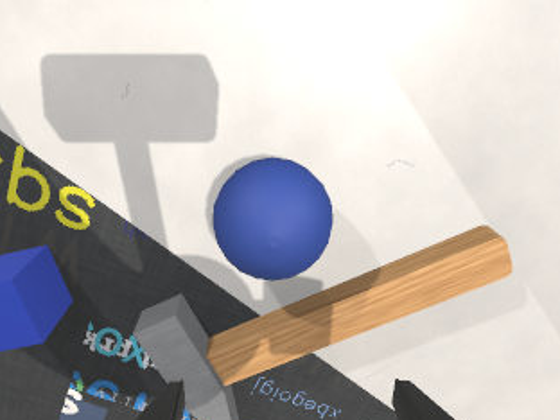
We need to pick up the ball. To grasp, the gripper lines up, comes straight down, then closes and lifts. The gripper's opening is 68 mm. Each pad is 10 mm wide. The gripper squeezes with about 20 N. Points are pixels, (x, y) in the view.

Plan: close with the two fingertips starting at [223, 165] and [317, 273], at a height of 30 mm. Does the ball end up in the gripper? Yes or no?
Yes
